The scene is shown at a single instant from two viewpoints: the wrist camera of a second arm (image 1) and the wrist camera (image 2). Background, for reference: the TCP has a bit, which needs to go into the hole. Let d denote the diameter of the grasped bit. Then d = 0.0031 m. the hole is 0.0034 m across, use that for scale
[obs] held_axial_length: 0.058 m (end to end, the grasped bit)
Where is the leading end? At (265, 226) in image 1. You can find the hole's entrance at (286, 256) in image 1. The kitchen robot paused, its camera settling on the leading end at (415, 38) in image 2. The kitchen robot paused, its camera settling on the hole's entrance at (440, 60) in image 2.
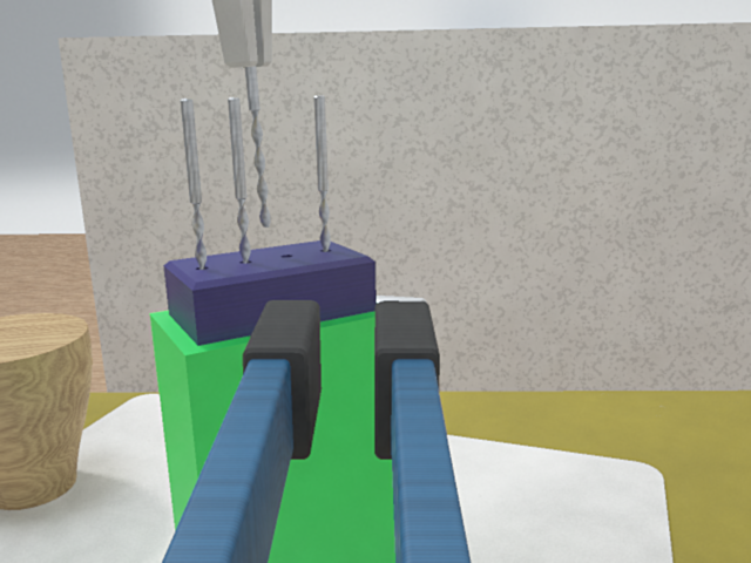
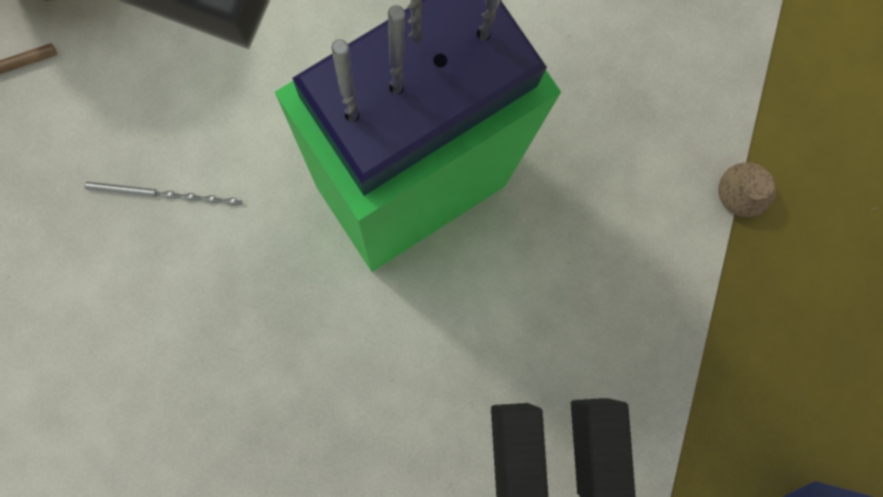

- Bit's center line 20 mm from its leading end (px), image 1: (259, 155)
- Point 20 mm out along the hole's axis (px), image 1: (282, 185)
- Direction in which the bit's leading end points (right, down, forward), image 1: [0.05, 0.96, 0.27]
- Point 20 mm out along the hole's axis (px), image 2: (445, 27)
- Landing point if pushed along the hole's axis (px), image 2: (414, 51)
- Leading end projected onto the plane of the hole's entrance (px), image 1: (267, 254)
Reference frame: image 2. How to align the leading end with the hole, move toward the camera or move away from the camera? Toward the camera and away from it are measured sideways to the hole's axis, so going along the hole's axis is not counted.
Toward
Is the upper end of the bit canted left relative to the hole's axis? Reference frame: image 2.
Yes
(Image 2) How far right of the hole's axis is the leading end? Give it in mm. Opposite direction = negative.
-6
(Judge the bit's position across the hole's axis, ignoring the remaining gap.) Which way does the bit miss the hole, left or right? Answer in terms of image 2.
left
